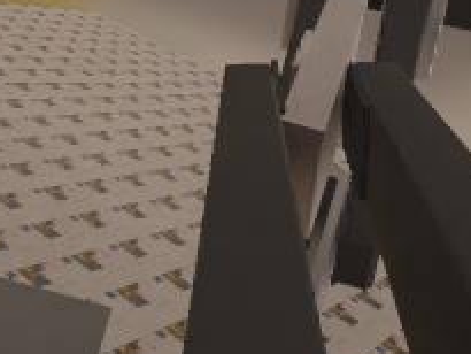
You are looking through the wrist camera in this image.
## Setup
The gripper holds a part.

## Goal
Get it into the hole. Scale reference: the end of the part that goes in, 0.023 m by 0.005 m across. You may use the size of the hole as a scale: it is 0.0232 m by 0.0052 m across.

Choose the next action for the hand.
It's lined up and straight, so push it straight in.
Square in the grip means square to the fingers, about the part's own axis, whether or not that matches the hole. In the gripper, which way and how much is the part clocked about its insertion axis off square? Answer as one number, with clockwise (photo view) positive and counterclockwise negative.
21°
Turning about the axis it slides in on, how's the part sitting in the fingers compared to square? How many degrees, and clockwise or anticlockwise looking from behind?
21 degrees clockwise
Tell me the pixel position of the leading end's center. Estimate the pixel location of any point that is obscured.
(313, 166)
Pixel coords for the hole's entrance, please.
(305, 233)
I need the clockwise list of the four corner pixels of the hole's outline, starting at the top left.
(309, 169), (338, 178), (300, 309), (267, 298)
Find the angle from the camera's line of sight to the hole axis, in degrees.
32°
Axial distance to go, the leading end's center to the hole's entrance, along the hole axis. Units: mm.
17.4 mm
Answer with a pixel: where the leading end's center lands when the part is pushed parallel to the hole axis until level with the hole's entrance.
(305, 234)
